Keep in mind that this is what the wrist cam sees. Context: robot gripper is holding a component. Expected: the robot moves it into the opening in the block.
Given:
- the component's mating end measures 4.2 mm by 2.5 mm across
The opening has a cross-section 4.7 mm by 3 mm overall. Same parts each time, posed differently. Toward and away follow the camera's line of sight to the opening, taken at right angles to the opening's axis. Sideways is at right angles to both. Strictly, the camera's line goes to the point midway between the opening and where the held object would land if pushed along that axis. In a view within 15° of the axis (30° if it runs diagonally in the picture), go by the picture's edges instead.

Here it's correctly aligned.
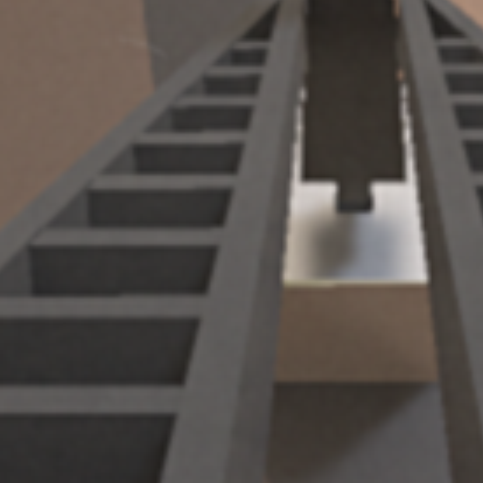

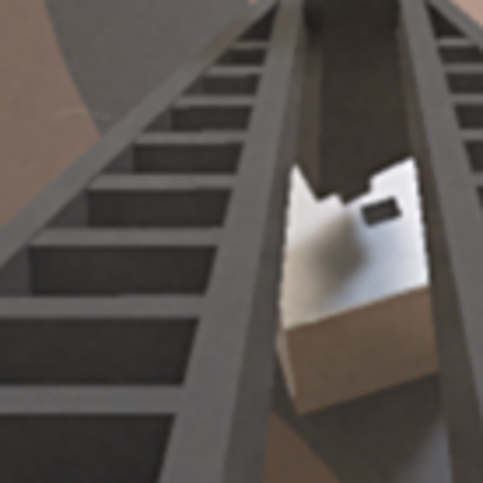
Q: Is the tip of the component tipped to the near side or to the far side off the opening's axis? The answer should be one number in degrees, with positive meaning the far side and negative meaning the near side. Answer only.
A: -1
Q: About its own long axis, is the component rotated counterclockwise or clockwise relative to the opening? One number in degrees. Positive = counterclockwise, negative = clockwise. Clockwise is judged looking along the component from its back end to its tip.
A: +10
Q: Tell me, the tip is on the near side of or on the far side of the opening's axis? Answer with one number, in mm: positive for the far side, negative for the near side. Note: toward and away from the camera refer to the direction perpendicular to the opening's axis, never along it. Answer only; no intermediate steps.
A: +1
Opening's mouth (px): (381, 211)
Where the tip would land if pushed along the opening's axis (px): (353, 206)

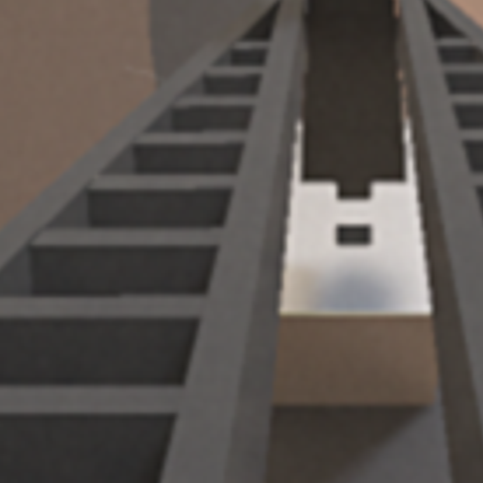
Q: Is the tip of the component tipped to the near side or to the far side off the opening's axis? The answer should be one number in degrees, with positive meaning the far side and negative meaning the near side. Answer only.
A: 0
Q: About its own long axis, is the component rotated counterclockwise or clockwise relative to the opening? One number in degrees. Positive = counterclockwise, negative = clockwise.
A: 0
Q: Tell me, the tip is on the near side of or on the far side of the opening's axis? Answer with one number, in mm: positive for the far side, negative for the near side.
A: 0
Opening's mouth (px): (354, 234)
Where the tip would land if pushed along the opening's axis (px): (354, 234)

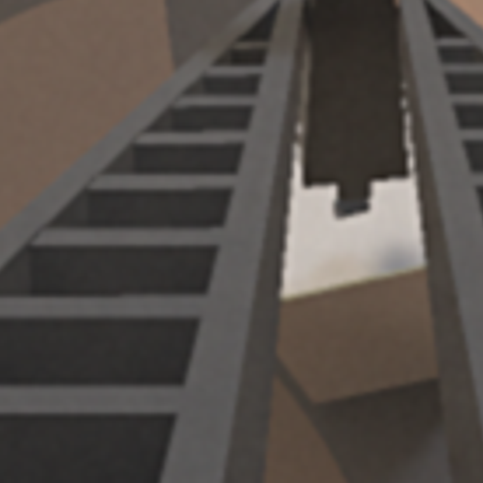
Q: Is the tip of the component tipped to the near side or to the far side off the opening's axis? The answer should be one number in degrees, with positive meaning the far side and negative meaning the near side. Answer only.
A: +8
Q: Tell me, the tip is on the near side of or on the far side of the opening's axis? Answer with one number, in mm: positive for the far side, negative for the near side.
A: -4
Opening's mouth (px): (351, 205)
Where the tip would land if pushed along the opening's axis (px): (372, 225)

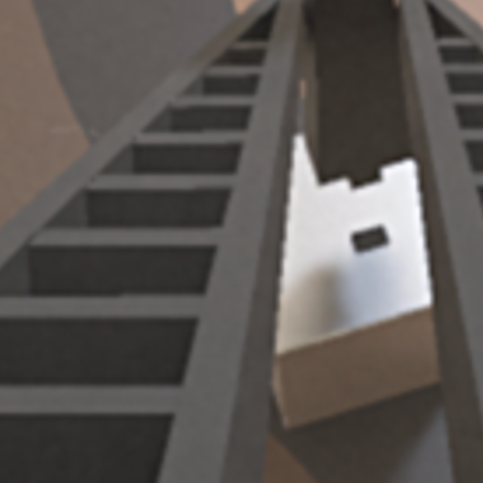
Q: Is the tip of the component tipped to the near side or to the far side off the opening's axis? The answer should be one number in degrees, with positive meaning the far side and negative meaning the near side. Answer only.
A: +1
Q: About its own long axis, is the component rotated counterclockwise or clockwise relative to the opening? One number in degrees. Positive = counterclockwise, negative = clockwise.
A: -2
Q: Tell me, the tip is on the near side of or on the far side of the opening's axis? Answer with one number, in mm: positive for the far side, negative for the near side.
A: +3
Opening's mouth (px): (369, 239)
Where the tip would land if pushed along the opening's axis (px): (363, 219)

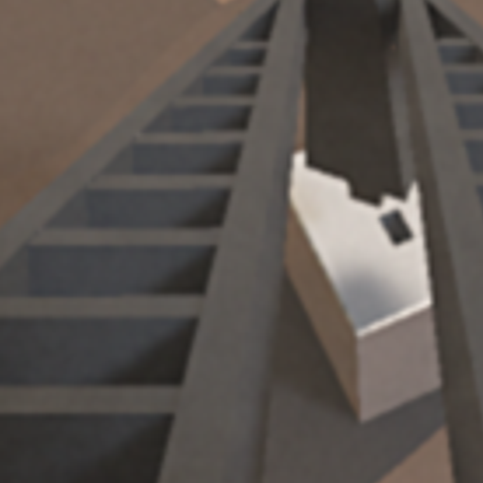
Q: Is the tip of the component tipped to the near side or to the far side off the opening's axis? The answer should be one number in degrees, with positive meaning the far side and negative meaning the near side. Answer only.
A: -1
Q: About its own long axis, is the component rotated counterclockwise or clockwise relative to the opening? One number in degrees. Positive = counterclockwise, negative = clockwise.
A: +42
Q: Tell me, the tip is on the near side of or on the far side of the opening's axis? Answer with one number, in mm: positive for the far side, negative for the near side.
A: -2
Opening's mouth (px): (396, 227)
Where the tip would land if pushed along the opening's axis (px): (369, 239)

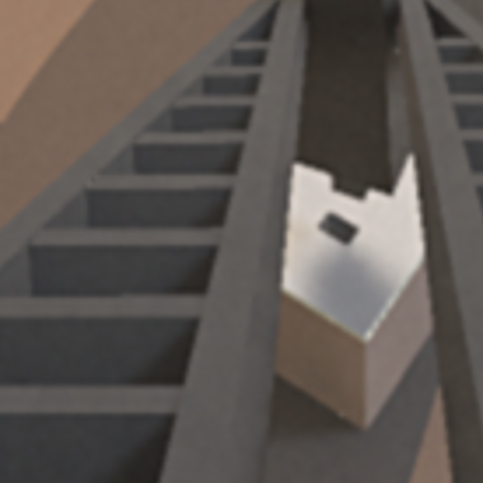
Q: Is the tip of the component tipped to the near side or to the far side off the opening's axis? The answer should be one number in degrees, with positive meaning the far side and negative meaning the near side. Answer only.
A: +1
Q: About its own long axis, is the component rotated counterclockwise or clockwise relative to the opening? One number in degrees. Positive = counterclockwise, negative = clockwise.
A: +12
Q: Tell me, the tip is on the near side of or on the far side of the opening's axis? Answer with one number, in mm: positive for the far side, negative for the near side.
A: +1
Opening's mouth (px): (338, 228)
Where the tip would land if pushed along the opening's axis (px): (351, 223)

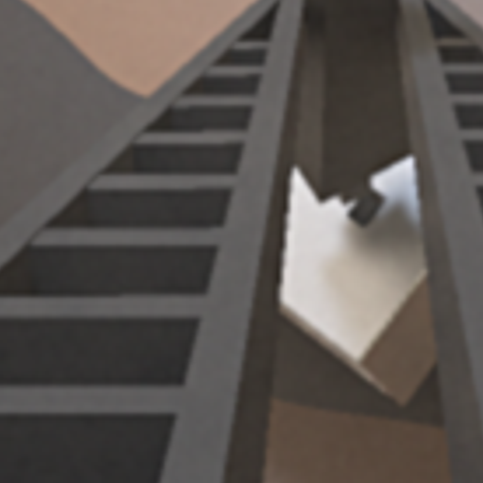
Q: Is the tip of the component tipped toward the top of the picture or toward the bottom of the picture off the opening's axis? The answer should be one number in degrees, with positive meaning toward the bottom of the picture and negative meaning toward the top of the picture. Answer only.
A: +11
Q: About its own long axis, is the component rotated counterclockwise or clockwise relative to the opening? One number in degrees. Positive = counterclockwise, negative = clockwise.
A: -20
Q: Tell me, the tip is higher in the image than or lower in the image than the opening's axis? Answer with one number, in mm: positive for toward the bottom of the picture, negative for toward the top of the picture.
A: -1
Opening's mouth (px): (366, 206)
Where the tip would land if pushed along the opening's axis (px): (359, 200)
